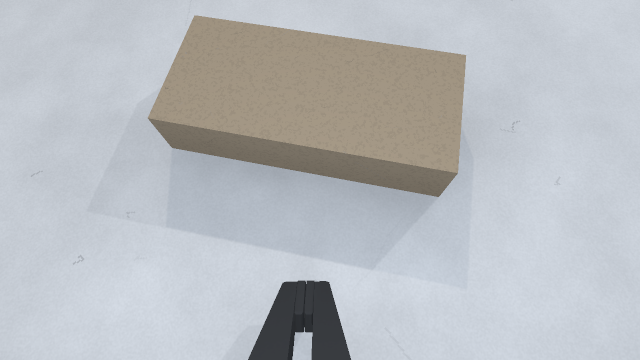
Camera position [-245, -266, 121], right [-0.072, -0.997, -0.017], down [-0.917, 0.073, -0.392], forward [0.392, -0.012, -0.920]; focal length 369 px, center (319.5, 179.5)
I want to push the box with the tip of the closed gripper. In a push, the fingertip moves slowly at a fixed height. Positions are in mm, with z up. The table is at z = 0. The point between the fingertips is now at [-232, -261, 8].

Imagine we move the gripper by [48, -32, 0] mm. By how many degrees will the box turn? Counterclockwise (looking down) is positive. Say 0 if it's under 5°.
18

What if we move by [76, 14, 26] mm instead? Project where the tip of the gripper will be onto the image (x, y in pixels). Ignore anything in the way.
[241, 29]

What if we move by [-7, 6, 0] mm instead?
[288, 316]
